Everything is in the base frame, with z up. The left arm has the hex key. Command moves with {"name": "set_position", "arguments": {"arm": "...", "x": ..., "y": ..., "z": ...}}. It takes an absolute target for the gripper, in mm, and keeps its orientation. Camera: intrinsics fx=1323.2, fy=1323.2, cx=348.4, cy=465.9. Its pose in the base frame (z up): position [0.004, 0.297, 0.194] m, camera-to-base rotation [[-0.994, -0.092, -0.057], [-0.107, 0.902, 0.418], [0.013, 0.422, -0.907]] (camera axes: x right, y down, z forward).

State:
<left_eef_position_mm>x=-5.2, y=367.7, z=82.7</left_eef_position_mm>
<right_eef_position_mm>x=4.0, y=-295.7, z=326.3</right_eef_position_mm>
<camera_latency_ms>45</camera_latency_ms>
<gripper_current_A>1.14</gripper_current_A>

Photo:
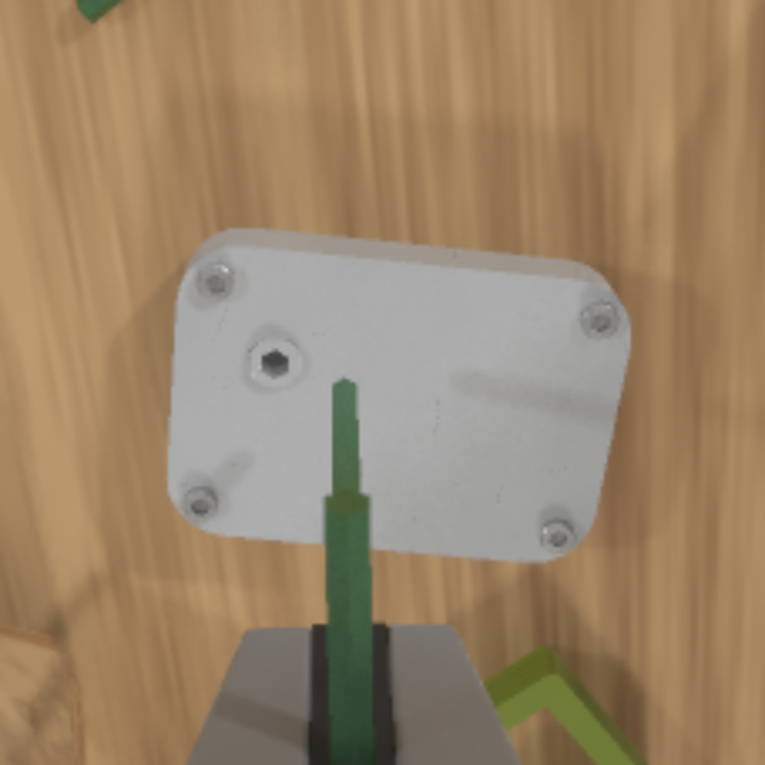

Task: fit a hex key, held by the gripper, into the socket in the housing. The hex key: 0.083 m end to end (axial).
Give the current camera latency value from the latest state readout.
45 ms
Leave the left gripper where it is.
{"name": "set_position", "arguments": {"arm": "left", "x": -5.2, "y": 367.7, "z": 82.7}}
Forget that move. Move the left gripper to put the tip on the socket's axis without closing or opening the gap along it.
{"name": "set_position", "arguments": {"arm": "left", "x": 4.8, "y": 369.1, "z": 82.7}}
